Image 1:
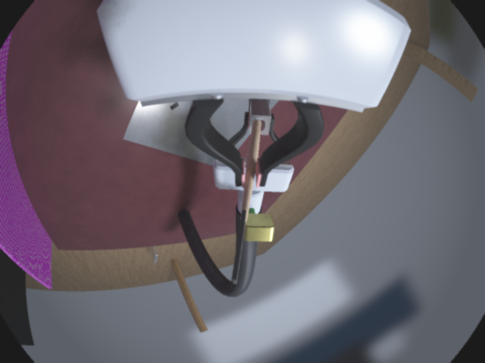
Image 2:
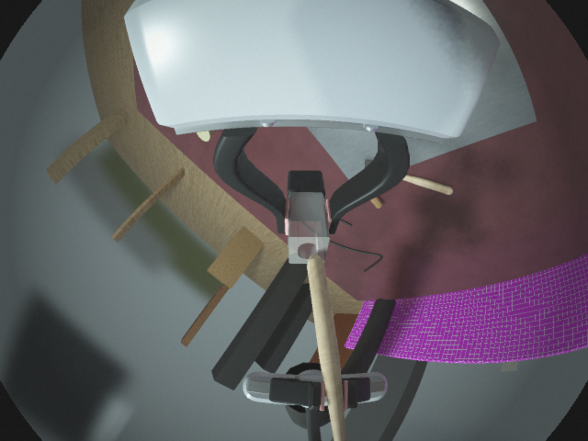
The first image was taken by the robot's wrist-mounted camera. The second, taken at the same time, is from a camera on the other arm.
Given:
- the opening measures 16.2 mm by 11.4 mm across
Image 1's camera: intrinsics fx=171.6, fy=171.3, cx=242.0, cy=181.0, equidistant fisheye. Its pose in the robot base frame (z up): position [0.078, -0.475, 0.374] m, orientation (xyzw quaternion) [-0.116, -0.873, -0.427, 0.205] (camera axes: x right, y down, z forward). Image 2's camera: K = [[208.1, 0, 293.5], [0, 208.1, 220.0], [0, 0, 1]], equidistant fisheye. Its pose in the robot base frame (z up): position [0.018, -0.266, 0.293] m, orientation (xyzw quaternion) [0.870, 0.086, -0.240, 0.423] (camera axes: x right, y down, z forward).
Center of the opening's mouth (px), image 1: [260, 125]
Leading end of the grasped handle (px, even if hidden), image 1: [256, 122]
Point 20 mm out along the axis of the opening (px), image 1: [260, 137]
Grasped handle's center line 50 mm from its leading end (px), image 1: [252, 153]
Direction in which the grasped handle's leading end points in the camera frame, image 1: [0.13, -0.78, 0.61]
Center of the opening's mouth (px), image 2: [307, 251]
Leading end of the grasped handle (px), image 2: [314, 257]
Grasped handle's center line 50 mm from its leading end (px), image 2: [327, 344]
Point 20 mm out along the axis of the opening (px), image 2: [309, 283]
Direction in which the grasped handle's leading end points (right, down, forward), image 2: [-0.09, -0.78, 0.62]
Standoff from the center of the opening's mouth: 1 mm
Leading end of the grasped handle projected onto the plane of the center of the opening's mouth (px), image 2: [313, 255]
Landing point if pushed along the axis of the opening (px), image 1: [256, 122]
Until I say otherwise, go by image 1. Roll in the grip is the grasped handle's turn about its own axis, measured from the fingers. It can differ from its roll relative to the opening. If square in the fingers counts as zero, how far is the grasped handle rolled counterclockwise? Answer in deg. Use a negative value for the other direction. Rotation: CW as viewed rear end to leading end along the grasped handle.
0
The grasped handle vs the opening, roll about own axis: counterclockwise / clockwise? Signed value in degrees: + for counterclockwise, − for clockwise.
0
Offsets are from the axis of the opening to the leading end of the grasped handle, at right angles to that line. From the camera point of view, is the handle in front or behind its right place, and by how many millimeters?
In front, 5 mm
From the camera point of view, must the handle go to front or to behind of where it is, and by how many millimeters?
To behind, 5 mm
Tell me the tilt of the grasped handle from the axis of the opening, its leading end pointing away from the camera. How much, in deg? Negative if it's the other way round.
5
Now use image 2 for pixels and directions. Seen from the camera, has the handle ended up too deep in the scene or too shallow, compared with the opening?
Too deep
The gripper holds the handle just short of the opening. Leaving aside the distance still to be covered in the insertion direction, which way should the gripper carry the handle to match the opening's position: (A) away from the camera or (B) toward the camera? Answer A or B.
B
